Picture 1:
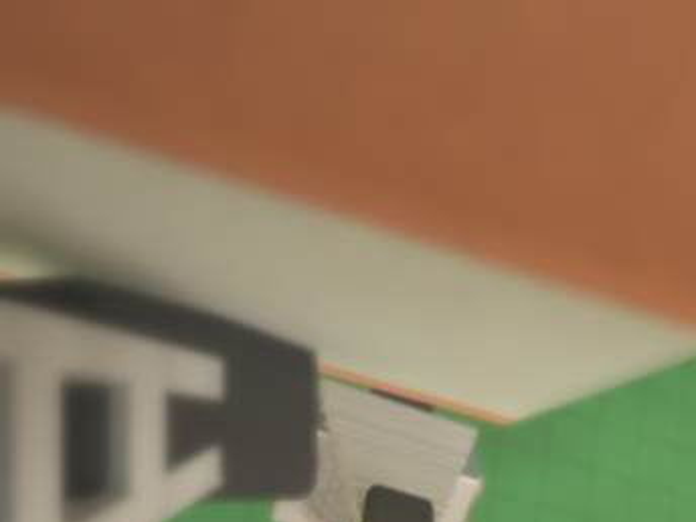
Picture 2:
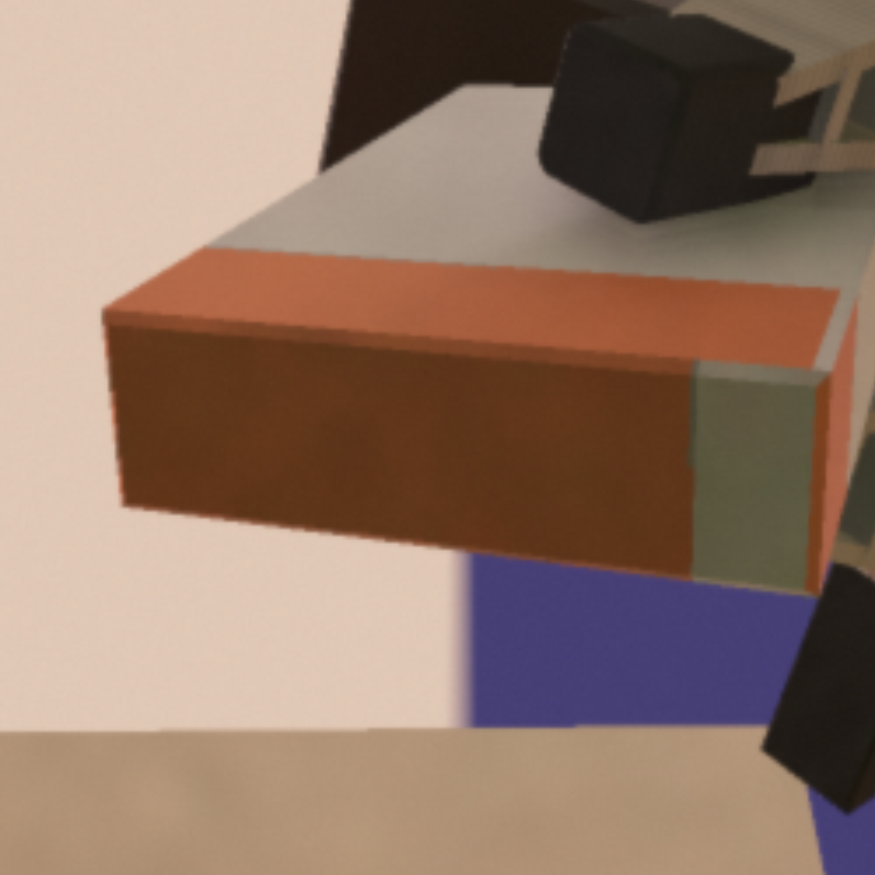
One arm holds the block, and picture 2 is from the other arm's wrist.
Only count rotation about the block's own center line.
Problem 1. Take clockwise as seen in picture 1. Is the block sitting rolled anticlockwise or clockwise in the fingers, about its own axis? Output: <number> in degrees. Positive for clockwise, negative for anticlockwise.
+15

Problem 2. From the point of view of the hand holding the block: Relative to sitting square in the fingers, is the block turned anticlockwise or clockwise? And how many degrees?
15° clockwise

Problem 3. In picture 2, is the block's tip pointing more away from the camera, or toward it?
Toward

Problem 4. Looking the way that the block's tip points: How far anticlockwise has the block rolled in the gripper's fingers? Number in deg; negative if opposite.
-15

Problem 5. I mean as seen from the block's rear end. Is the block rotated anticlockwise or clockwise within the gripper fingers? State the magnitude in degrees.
15° clockwise
